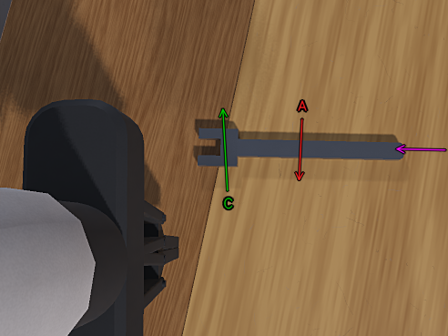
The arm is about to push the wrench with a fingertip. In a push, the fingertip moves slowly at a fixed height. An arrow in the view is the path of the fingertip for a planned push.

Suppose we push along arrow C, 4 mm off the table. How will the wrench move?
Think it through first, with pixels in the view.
The push goes from [227, 190] to [222, 109].
In the view, it goes mostly up.
The center of mass is at [291, 149].
The push's line passes left of the center of mass.
Pushing up, left of the center of mass, turns it clockwise.
Answer: It slides, and turns clockwise by about 35° (seen from above).
